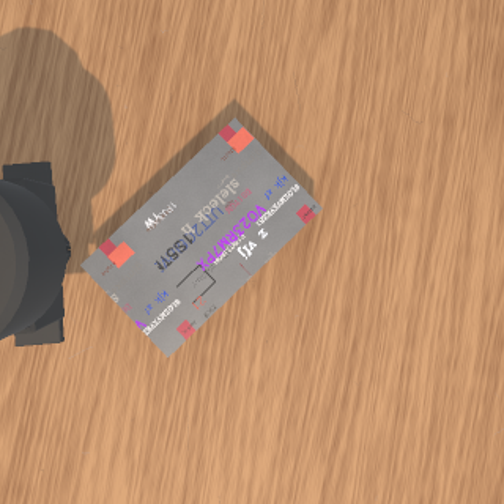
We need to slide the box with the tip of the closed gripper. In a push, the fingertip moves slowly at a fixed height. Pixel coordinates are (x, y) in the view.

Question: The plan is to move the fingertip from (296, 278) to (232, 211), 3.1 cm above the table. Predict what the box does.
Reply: It slides, and turns counterclockwise by about 25° (seen from above).
